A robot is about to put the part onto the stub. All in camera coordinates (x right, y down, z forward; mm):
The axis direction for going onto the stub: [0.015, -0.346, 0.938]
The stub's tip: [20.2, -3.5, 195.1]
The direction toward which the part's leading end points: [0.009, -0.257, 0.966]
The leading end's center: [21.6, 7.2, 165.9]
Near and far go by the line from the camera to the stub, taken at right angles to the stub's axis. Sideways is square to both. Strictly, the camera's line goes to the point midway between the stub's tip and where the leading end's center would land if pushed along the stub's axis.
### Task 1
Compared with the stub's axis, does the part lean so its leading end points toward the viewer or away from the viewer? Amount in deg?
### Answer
5 degrees away
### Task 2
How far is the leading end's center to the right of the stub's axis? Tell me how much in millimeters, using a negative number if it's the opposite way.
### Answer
1.8
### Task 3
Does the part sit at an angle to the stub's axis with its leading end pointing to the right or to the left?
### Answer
Left
